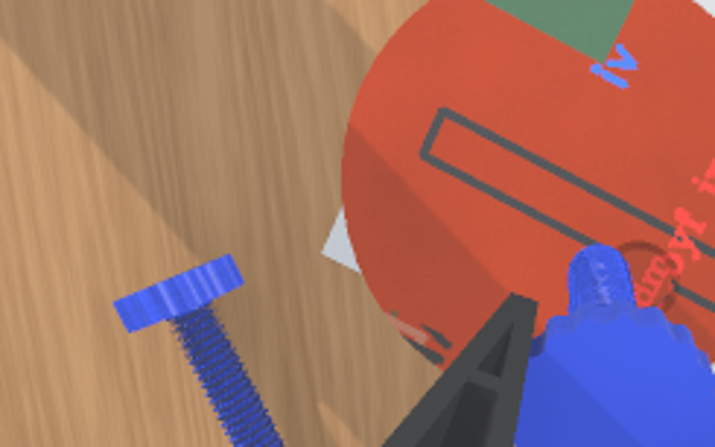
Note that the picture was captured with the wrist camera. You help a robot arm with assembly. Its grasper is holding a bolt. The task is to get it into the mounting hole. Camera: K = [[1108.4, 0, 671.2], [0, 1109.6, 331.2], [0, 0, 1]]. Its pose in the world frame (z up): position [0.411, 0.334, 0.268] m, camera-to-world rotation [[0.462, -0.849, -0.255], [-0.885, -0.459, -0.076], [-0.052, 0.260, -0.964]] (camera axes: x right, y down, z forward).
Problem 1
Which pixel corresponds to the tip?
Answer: [598, 272]
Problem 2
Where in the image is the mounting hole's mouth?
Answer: [638, 282]
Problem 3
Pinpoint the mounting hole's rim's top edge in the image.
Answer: [638, 251]
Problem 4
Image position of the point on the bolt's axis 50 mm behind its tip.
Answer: [608, 363]
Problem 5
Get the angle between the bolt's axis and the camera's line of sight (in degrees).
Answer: 16 deg
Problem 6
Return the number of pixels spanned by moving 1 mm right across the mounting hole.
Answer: 5.0
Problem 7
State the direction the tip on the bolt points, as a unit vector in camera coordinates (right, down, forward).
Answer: [-0.09, -0.32, 0.94]
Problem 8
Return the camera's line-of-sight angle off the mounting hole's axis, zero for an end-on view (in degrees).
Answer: 13 deg
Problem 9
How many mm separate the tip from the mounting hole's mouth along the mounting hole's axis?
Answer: Unclear when looking along the axis: probably 0 to 11 mm. A side view would settle it.
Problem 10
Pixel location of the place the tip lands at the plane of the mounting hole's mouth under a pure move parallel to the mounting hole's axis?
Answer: [603, 264]
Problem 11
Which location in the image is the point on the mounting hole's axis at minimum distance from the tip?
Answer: [635, 290]
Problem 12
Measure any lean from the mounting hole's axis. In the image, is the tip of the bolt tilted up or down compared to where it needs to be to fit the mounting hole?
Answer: up
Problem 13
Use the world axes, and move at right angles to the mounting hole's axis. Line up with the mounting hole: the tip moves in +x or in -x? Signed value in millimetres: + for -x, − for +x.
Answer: 0
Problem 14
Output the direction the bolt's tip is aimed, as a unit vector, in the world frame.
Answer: [-0.01, 0.16, -0.99]
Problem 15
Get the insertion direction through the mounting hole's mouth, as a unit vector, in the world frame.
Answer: [0.00, 0.00, -1.00]
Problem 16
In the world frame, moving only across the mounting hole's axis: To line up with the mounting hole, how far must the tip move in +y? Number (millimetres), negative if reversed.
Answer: -8
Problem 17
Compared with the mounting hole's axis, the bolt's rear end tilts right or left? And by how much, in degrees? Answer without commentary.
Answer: Right, 8 deg
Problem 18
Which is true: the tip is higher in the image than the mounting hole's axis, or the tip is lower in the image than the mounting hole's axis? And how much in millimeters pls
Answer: Higher, 3 mm
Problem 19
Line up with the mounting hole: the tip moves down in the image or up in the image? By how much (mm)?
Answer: Down, 3 mm
